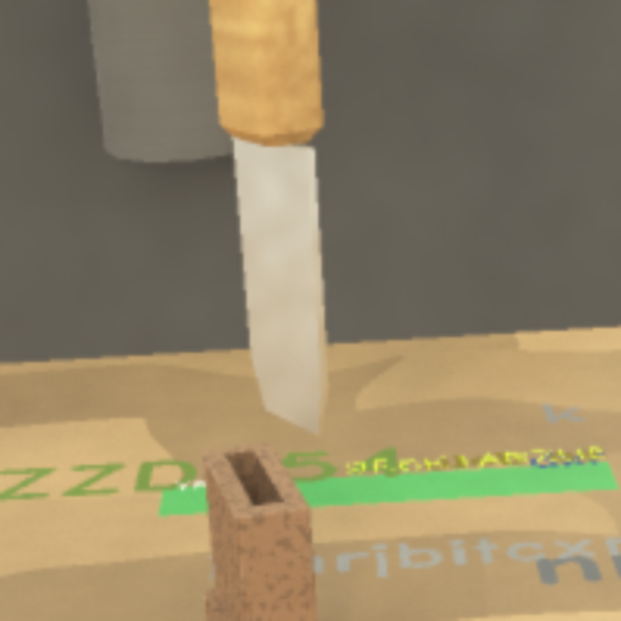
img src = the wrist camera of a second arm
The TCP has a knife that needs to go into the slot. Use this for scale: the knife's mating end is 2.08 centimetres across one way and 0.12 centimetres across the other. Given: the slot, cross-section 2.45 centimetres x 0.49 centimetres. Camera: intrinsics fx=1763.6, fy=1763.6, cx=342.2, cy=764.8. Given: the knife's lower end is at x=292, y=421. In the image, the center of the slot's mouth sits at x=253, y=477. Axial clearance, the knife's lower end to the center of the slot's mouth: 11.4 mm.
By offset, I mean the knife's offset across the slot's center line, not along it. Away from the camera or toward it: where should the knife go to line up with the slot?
Away from it
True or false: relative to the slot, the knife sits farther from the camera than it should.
False
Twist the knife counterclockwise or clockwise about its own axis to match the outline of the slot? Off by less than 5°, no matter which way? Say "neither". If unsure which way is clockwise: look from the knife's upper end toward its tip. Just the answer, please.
clockwise
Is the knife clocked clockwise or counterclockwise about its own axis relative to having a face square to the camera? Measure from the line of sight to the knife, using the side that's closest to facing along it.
counterclockwise
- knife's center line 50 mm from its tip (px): x=267, y=79
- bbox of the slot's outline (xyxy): [224, 450, 284, 506]
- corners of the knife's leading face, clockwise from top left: x=265, y=409, x=268, y=408, x=320, y=434, x=317, y=435
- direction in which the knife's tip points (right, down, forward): [0.06, 0.86, 0.50]
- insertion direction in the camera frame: [0.06, 0.86, 0.50]
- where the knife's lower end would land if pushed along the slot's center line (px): x=297, y=491
